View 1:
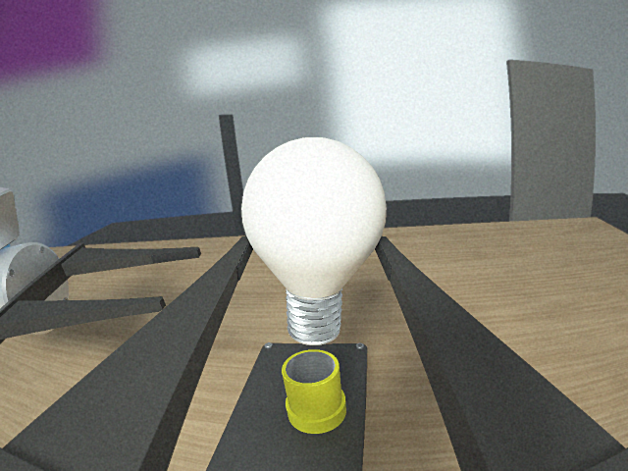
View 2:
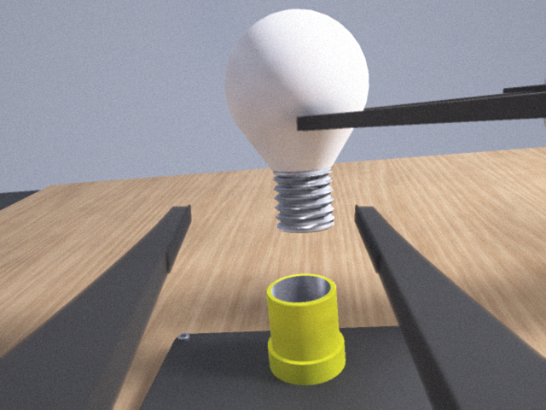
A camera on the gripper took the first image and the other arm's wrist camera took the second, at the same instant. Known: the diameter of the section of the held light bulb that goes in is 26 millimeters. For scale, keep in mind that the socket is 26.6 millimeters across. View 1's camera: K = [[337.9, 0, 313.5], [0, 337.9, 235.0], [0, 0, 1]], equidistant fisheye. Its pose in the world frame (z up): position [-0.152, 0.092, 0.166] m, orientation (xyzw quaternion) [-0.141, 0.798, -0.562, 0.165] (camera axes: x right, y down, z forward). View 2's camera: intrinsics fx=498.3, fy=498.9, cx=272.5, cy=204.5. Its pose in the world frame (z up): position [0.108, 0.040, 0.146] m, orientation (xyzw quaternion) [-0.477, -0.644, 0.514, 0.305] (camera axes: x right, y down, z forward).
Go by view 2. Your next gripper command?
Tilt the held light bulb's top 6.1° nearer to the camera, pivoting on its lower end. Move the held light bulb 4.4 mm to the left and 5.2 mm nearer to the camera. Then push it straight in.
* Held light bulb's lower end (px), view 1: [314, 330]
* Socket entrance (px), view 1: [310, 366]
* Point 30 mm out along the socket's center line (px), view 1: [303, 320]
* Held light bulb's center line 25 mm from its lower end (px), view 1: [314, 285]
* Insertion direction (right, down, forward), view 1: [0.10, 0.94, 0.31]
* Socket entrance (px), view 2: [300, 288]
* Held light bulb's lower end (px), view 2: [305, 226]
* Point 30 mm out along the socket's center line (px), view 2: [295, 224]
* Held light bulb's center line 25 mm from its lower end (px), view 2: [301, 169]
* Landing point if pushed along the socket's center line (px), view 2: [310, 282]
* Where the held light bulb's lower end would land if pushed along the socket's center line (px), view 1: [319, 371]
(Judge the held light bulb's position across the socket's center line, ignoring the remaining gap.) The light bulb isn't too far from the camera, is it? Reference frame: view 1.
No, it isn't.
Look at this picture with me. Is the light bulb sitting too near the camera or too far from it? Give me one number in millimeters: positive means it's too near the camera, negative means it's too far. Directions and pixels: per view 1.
+5.2 mm
